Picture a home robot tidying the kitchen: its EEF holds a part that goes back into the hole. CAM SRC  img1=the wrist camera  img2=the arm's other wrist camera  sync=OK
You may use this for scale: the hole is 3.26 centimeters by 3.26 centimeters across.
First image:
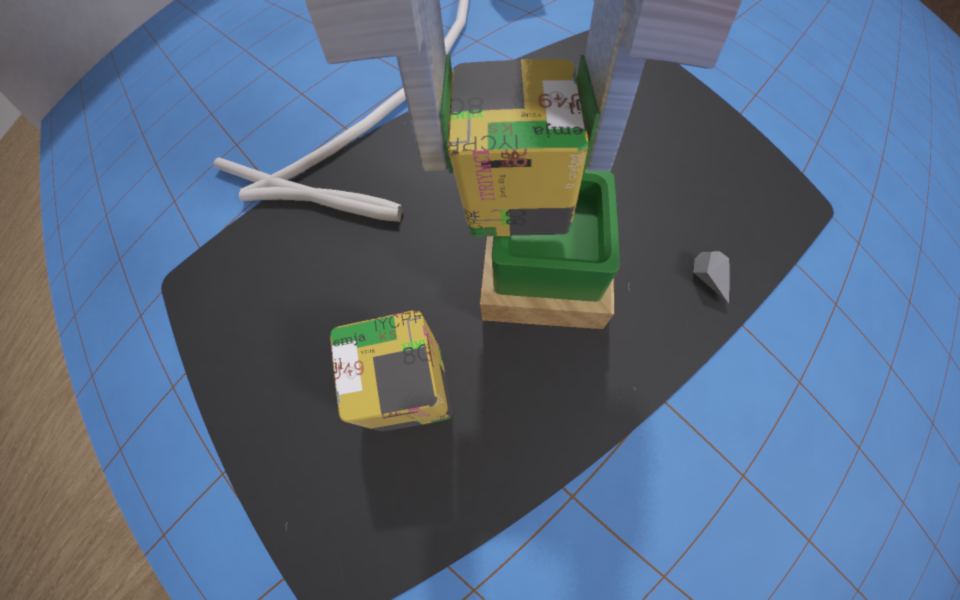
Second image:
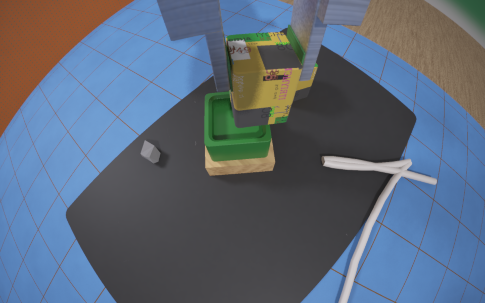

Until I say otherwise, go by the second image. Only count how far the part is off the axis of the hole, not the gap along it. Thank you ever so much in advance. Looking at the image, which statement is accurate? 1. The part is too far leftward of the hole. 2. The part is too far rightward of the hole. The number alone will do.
2
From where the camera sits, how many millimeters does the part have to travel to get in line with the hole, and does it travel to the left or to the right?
14 mm, to the left
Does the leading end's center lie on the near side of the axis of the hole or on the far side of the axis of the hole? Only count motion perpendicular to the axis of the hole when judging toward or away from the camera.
far side
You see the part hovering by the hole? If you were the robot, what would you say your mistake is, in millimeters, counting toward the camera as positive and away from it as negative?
-1 mm
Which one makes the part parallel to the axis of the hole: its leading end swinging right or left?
right
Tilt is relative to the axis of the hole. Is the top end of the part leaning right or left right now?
Right
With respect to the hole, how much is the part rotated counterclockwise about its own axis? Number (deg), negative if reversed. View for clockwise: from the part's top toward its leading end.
5
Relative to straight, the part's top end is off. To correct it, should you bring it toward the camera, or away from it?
toward
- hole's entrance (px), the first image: [557, 212]
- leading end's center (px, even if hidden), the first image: [518, 192]
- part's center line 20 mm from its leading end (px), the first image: [517, 155]
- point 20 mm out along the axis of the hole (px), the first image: [564, 176]
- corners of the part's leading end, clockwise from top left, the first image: [472, 157], [561, 154], [569, 233], [470, 236]
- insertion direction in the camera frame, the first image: [0.05, 0.36, 0.93]
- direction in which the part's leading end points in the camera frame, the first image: [0.09, 0.30, 0.95]
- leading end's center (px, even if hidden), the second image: [257, 104]
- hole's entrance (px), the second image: [236, 115]
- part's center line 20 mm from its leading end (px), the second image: [259, 82]
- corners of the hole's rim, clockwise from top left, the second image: [211, 97], [257, 94], [263, 134], [211, 139]
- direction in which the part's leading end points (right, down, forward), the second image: [-0.01, 0.46, 0.89]
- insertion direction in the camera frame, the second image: [0.03, 0.40, 0.92]
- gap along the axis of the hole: 10 mm
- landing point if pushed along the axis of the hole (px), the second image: [256, 113]
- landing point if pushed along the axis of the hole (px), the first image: [517, 209]
